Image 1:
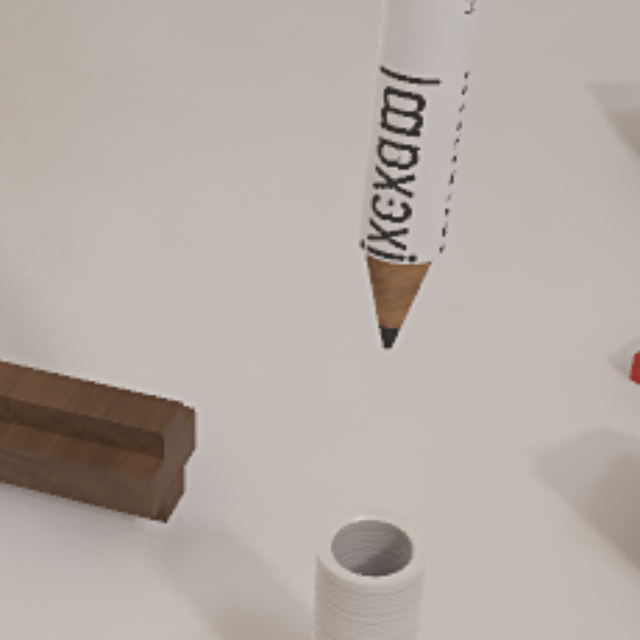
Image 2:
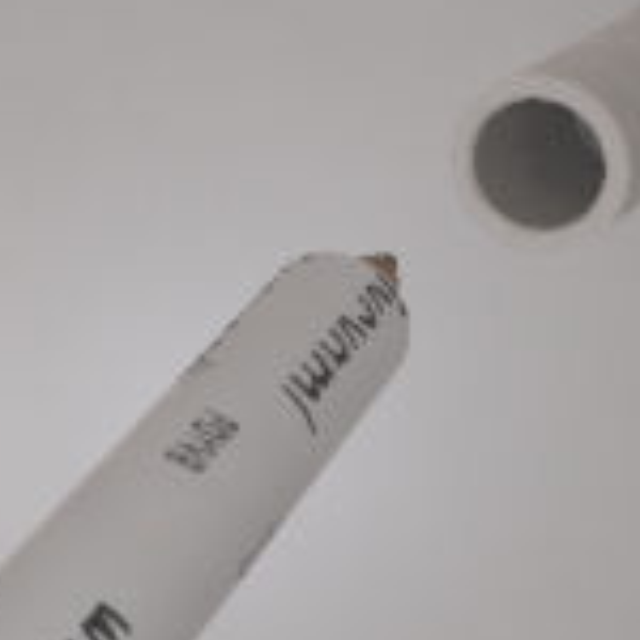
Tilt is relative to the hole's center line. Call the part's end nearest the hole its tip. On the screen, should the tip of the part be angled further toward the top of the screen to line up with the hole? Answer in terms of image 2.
No

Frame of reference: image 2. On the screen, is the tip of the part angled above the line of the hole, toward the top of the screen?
Yes

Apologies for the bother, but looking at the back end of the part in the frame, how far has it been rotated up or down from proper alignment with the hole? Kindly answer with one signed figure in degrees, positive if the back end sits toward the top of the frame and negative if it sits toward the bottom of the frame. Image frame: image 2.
-3°

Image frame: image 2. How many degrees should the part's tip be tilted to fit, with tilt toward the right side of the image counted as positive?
7°
